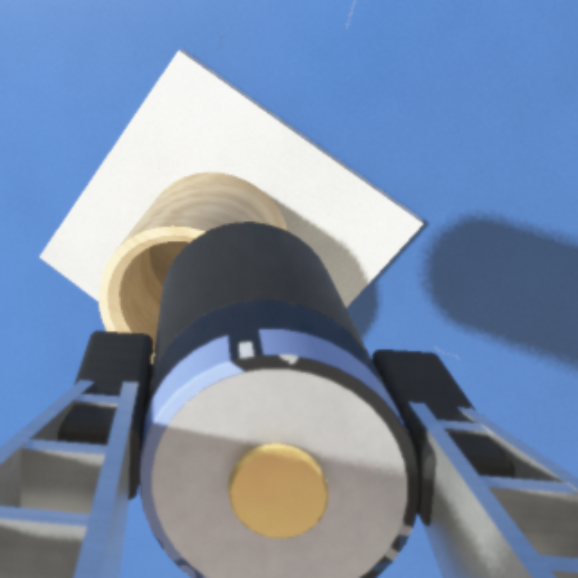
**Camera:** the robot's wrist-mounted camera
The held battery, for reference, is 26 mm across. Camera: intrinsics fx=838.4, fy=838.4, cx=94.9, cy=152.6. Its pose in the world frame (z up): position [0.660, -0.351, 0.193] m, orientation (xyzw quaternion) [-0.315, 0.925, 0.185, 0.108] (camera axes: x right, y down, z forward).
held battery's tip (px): (247, 304)
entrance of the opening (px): (181, 308)
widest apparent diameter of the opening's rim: 139 px
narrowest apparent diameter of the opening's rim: 119 px
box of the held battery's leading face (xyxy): [161, 221, 334, 384]
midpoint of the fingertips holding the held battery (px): (259, 368)
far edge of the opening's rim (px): (159, 362)
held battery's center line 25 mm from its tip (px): (258, 374)
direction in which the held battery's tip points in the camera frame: [0.12, -0.17, 0.98]
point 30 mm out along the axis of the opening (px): (143, 385)
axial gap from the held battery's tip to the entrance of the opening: 36.6 mm
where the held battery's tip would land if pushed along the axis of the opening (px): (276, 220)
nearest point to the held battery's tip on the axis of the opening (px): (132, 406)
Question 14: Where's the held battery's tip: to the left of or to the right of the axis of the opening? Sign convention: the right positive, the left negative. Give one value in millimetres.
9.9
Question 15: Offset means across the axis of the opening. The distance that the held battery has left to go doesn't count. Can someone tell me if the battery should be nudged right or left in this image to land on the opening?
It should be nudged left.
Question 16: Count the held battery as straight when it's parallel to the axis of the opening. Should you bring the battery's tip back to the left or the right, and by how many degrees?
The right, 8.4°
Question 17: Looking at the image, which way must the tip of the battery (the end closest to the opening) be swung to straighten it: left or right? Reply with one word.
right
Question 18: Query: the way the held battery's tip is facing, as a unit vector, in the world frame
[0.09, 0.21, -0.97]
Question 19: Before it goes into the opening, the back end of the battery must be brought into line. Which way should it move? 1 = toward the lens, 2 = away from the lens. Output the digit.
2
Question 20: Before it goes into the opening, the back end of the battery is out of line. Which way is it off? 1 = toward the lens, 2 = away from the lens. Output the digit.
1
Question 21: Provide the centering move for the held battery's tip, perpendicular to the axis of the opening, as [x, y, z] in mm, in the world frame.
[2.3, 27.8, 0.0]
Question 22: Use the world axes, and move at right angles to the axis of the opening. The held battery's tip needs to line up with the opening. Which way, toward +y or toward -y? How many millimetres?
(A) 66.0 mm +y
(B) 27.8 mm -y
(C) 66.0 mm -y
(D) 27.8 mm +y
D
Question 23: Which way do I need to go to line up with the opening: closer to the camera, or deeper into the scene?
Deeper into the scene.
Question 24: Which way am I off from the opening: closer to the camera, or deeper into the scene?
Closer to the camera.
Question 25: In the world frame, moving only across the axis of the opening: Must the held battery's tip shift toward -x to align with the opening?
no
